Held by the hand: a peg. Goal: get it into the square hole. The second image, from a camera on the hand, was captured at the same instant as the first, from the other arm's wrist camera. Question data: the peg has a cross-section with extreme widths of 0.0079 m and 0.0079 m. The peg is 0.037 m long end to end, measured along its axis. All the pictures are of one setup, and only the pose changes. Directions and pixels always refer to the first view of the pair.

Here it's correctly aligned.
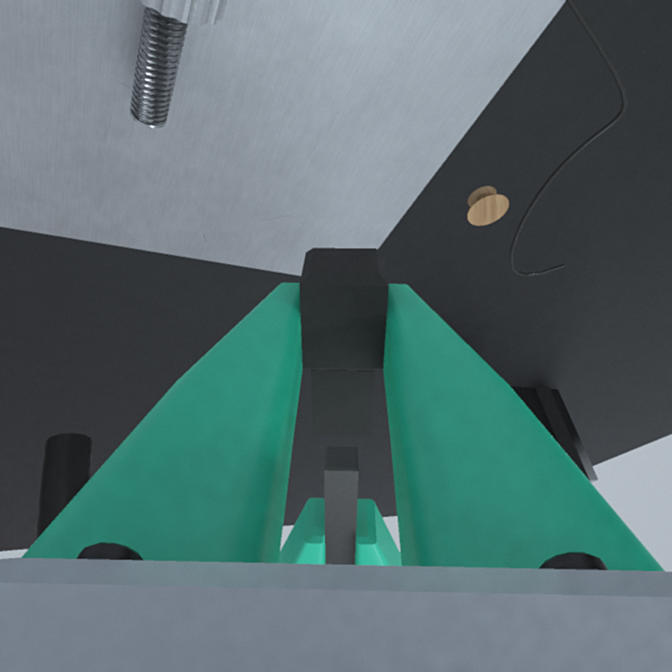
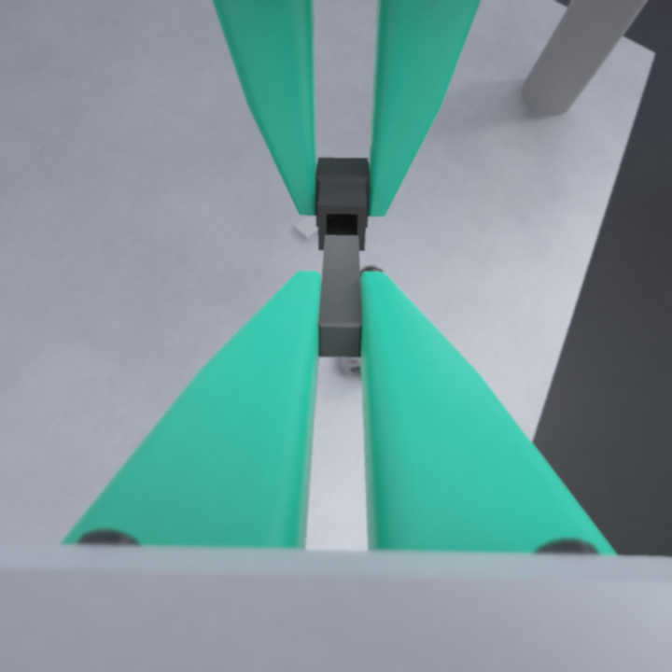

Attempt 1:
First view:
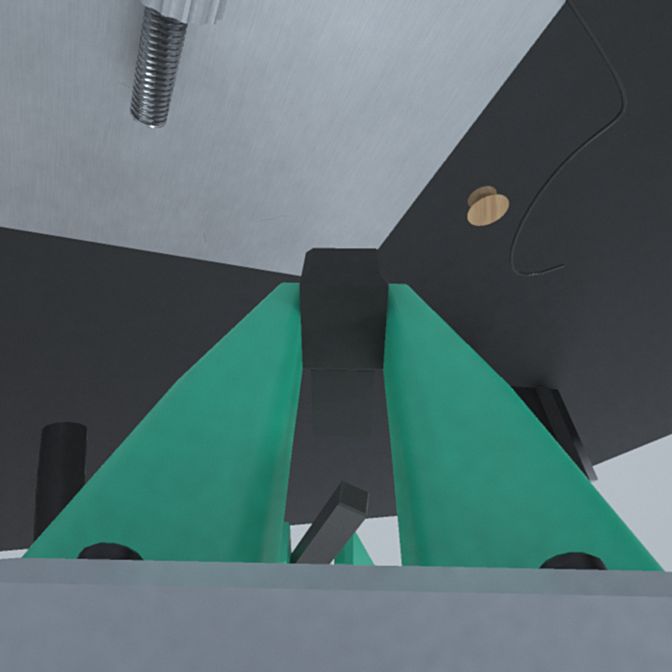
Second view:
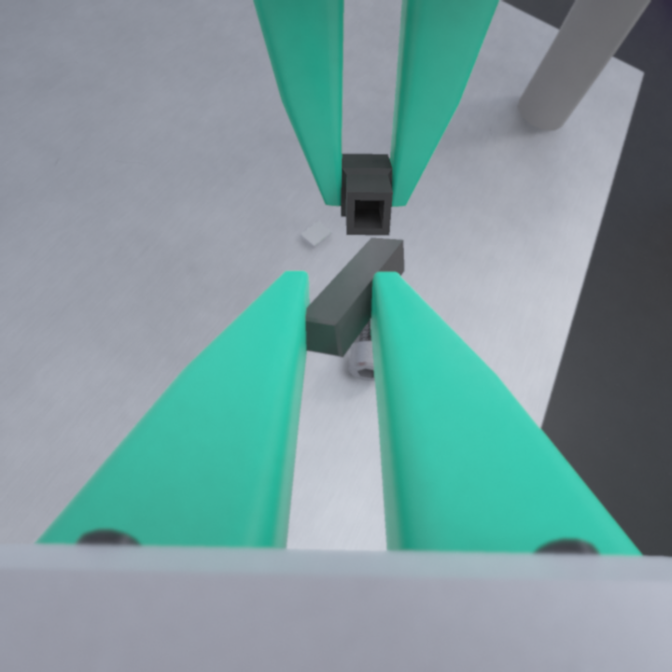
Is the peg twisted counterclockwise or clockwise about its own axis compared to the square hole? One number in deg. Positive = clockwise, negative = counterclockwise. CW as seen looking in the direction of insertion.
-7.2

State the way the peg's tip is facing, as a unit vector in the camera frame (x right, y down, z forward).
[0.41, -0.75, -0.51]

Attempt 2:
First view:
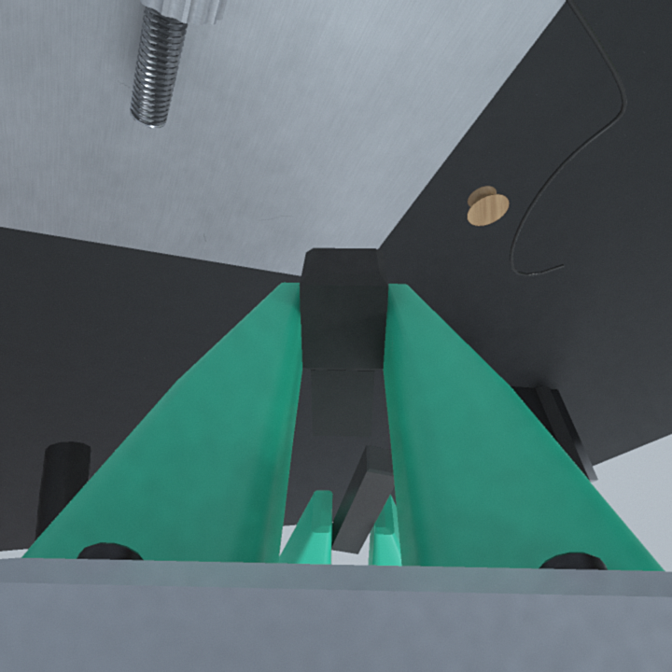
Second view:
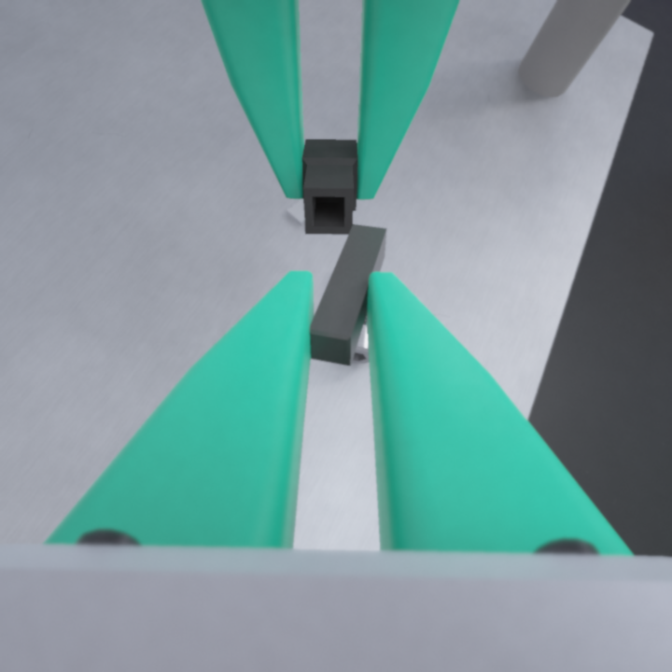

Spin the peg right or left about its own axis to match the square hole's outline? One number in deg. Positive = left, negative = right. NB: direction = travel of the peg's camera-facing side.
0.0

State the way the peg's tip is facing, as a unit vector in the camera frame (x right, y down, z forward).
[0.24, -0.77, -0.60]

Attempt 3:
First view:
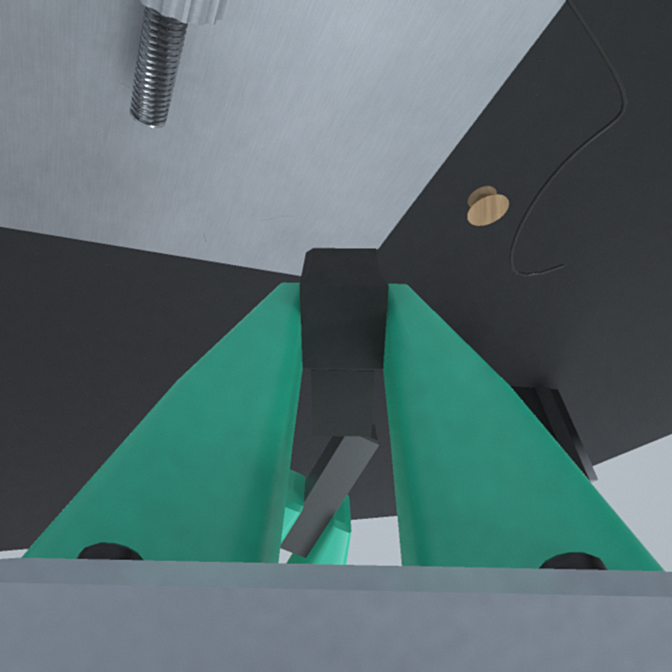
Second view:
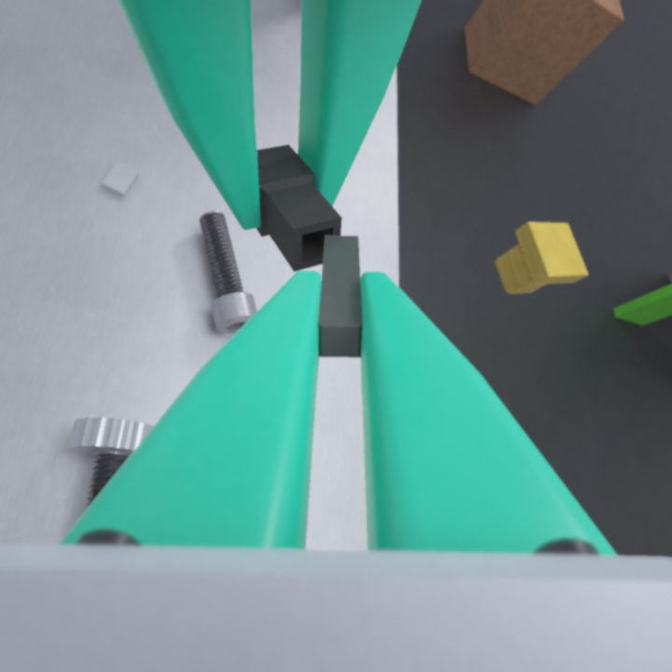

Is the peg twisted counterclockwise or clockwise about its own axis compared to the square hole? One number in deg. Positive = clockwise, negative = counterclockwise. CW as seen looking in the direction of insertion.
0.0

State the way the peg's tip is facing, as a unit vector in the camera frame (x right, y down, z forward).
[0.47, -0.83, -0.29]

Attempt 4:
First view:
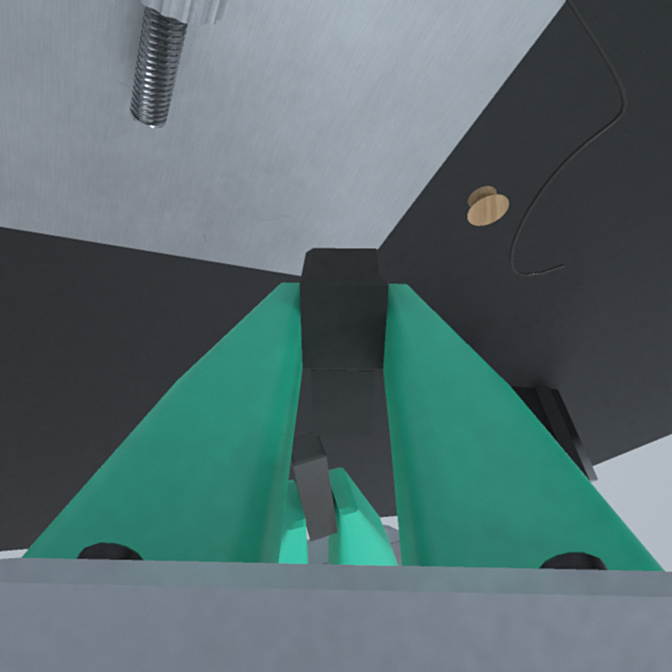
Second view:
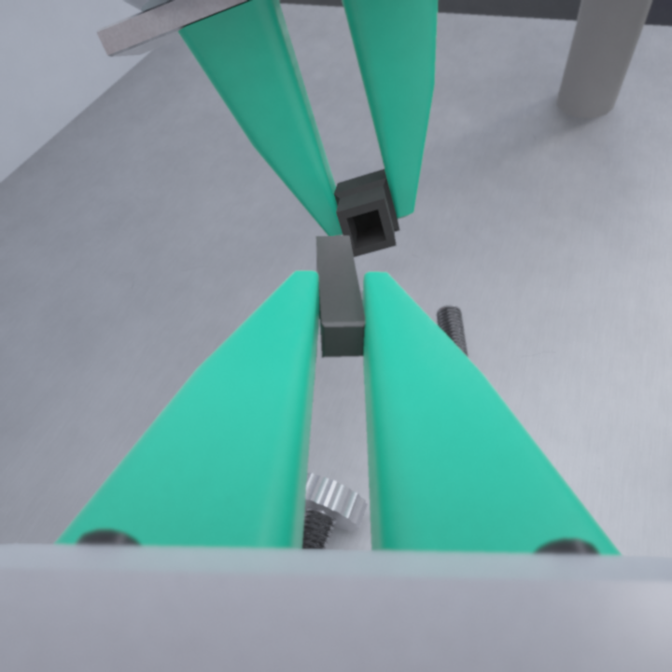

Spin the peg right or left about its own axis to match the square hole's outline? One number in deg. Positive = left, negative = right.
18.0

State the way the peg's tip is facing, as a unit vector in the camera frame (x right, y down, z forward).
[-0.07, -0.75, -0.66]

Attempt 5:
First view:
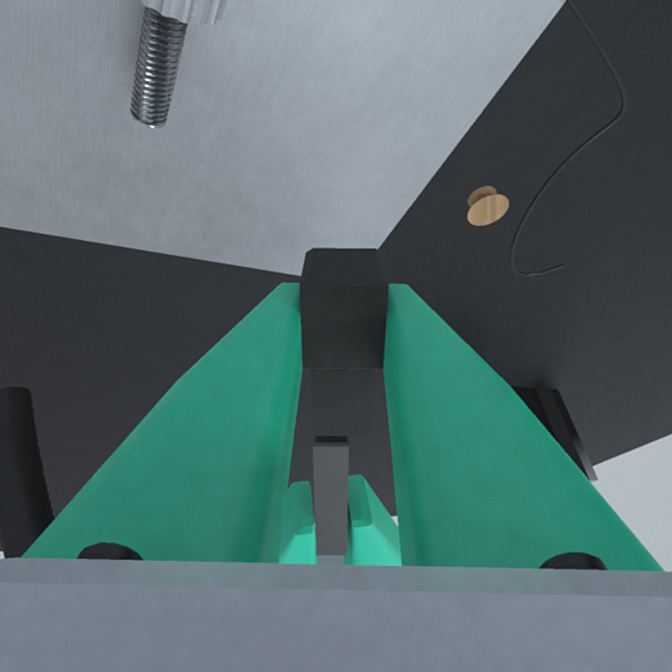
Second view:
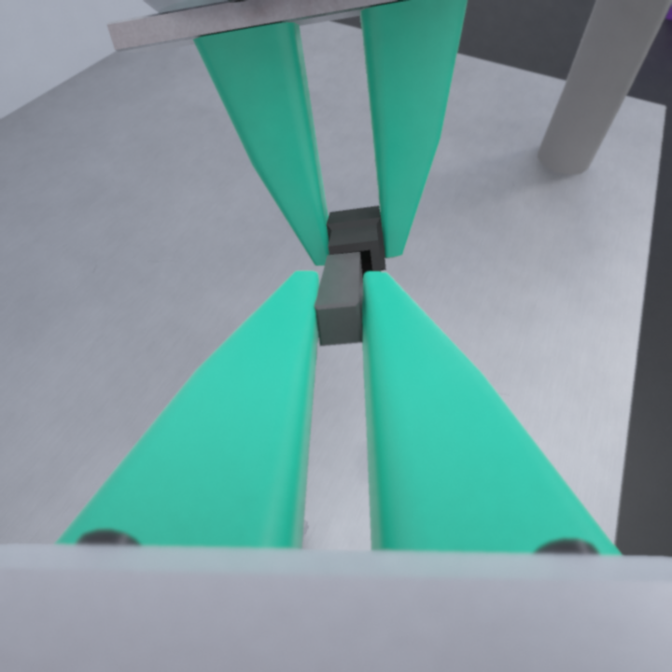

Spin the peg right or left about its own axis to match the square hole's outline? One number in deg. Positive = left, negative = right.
1.2

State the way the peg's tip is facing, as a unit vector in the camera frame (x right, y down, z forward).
[0.00, -0.88, -0.48]
